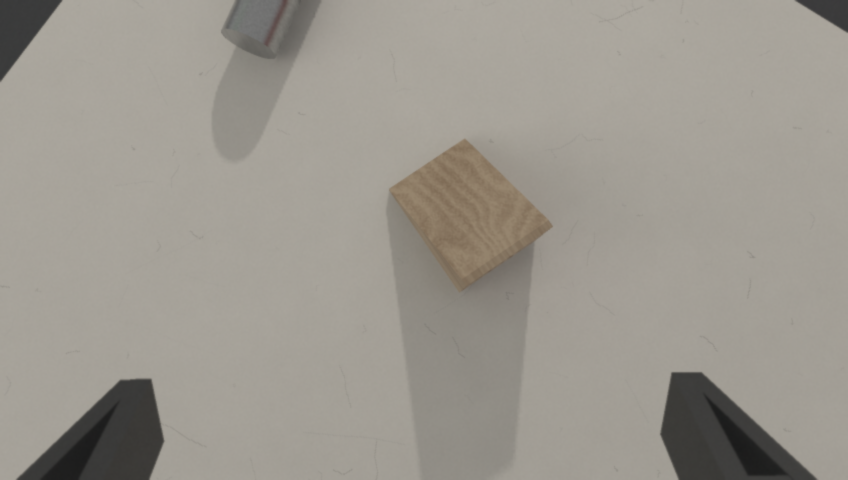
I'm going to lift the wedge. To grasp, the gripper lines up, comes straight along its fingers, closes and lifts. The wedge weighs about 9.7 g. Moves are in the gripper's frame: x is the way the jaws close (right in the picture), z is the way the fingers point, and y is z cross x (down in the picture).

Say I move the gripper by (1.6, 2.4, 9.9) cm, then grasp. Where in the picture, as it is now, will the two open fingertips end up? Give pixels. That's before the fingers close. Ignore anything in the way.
(341, 231) and (600, 228)

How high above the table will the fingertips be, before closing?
2.0 cm

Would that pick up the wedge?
Yes

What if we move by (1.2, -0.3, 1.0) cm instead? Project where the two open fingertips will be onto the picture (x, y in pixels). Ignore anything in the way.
(257, 348) and (727, 343)
